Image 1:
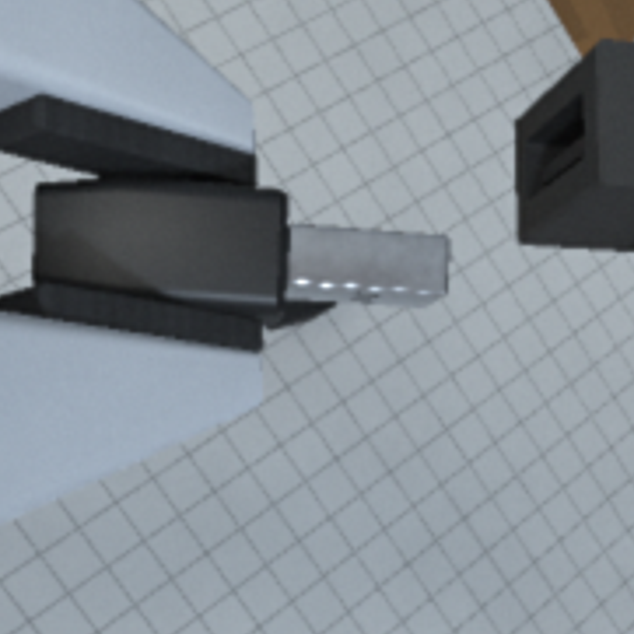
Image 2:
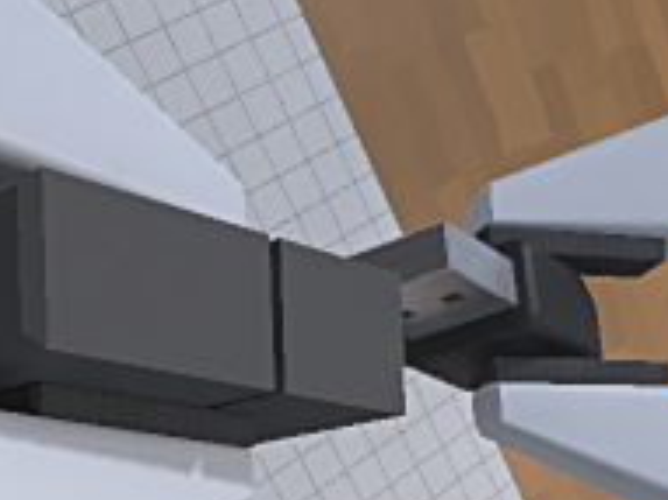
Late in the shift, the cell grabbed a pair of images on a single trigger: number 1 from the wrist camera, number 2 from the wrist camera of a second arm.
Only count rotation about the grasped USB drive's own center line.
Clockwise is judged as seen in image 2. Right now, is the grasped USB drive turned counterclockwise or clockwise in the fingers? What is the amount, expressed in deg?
Counterclockwise, 7°
